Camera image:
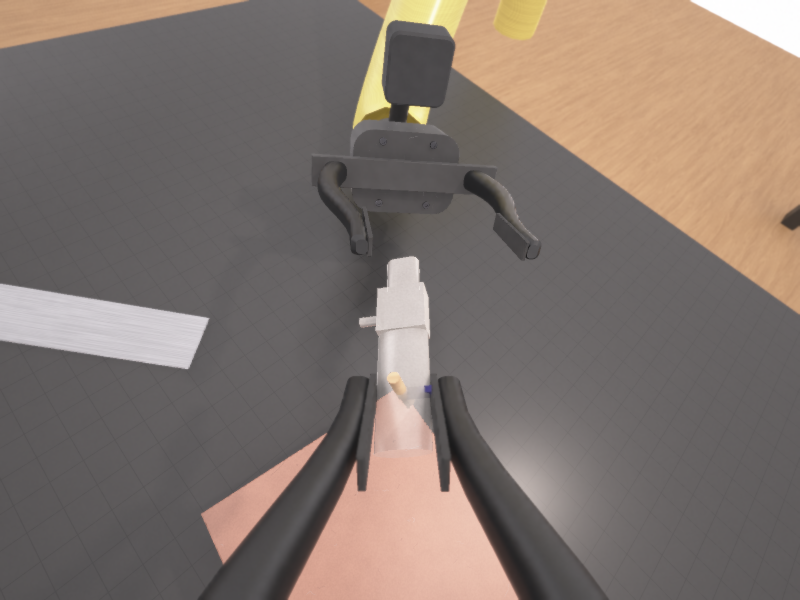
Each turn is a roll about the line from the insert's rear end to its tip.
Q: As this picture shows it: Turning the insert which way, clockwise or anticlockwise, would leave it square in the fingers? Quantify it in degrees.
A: 14° clockwise
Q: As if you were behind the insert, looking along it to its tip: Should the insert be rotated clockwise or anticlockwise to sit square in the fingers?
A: clockwise
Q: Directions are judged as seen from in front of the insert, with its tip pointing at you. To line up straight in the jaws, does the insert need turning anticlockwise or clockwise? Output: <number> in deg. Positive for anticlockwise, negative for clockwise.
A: +14
